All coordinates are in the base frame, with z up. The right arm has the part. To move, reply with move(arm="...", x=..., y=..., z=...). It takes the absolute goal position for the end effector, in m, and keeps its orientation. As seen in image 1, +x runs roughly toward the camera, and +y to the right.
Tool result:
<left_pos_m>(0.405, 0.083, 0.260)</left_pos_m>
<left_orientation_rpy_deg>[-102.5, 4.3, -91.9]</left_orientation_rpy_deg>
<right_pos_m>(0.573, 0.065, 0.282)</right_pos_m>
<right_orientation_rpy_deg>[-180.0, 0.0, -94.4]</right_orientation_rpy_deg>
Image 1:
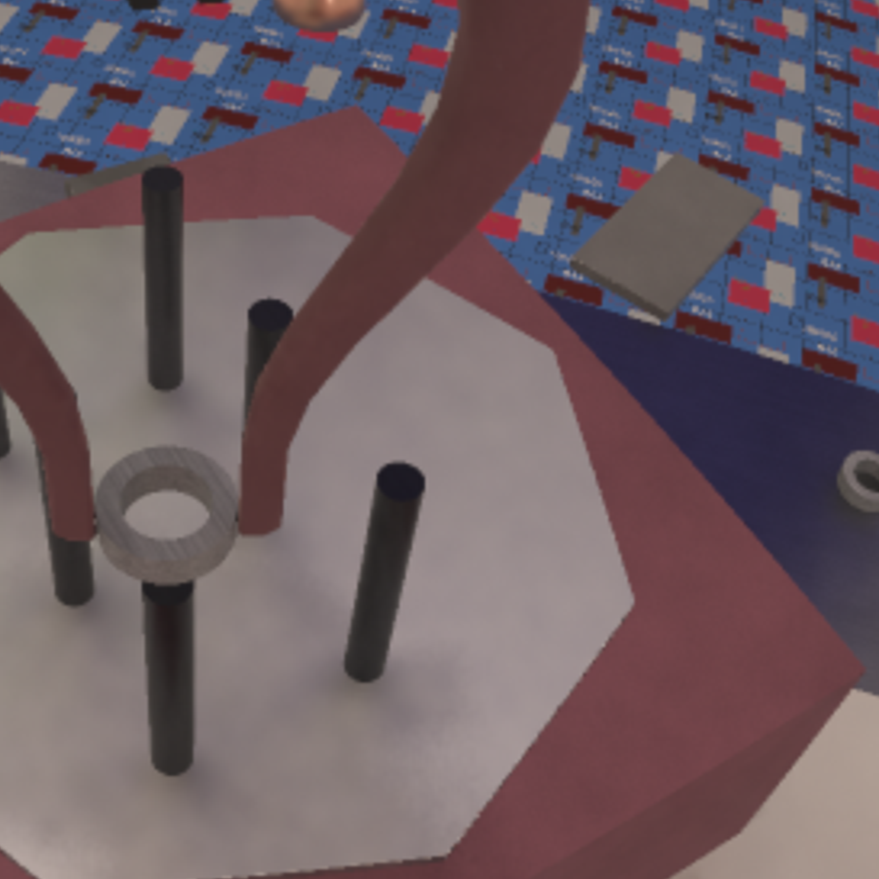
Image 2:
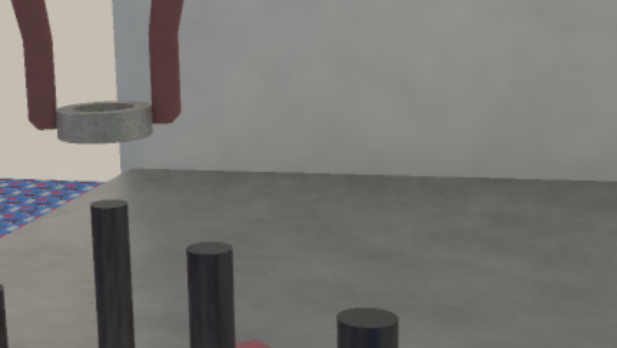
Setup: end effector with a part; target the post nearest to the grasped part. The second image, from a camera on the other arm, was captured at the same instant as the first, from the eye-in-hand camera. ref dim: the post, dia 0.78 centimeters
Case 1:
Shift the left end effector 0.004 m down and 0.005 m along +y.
move(arm="left", x=0.405, y=0.088, z=0.256)
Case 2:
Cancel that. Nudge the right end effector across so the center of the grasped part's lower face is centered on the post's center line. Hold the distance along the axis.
move(arm="right", x=0.573, y=0.065, z=0.282)
